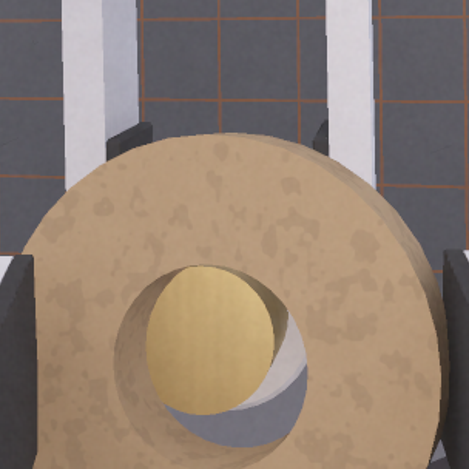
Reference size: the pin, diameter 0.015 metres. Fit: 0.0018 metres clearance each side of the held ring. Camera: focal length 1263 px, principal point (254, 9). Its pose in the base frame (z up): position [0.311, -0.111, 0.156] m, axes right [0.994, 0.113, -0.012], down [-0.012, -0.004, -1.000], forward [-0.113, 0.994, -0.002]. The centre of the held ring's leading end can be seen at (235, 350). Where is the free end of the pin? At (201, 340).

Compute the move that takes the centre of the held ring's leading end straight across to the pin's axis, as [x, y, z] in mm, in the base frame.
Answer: [-4.3, 0.0, -0.2]

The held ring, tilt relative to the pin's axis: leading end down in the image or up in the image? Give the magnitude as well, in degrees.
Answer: up, 0.4 degrees

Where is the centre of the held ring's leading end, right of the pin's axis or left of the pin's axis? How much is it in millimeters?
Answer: right, 4.3 mm

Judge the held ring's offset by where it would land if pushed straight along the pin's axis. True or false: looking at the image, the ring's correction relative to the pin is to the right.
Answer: False

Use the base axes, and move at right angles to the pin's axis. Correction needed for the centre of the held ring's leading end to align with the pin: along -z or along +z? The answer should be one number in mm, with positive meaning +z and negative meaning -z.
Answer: -0.2

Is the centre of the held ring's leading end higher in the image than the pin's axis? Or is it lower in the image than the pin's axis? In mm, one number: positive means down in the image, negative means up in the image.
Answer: -0.2

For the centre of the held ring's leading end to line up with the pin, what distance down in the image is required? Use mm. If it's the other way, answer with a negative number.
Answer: +0.2

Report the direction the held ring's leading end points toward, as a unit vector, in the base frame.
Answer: [0.16, 0.98, -0.08]

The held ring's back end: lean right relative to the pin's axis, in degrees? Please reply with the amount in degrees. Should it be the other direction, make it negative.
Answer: -9.0

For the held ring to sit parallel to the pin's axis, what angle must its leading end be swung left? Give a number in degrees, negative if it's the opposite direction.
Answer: +9.0

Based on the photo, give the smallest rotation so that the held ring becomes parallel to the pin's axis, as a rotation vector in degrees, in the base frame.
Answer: [0, 1, 9]

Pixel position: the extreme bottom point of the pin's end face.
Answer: (201, 414)

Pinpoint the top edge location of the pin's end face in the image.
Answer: (201, 266)

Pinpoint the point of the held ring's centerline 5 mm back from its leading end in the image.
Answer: (220, 360)

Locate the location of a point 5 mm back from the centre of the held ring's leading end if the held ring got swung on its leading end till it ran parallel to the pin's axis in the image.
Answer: (228, 360)

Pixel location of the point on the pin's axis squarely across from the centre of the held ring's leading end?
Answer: (191, 351)

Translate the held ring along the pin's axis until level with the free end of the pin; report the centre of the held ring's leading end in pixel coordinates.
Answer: (242, 339)

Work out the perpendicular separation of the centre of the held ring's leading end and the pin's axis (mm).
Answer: 4.3 mm
